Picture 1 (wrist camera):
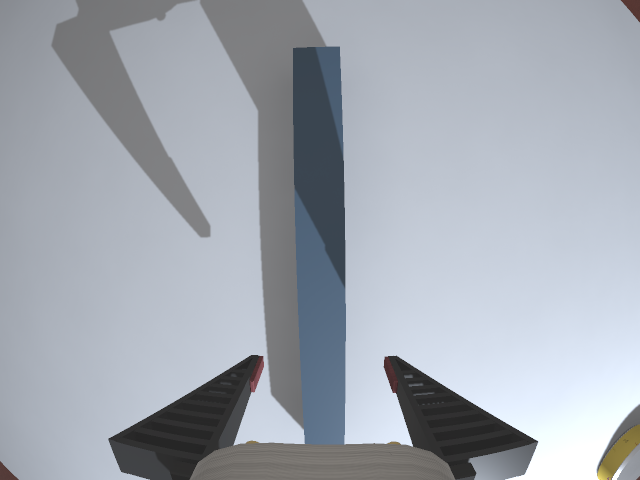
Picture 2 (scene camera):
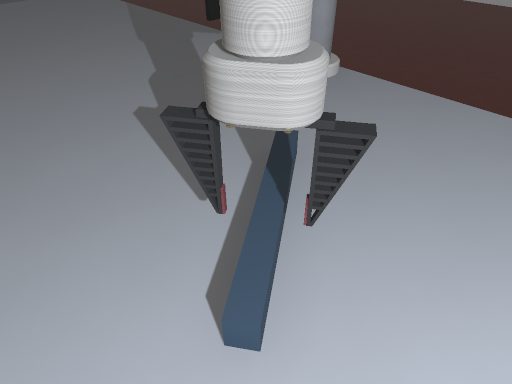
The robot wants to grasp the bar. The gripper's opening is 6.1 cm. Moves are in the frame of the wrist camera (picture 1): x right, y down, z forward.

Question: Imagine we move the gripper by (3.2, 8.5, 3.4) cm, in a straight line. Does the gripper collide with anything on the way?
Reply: Yes.

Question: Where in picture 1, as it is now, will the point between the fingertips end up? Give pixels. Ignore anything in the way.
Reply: (369, 453)
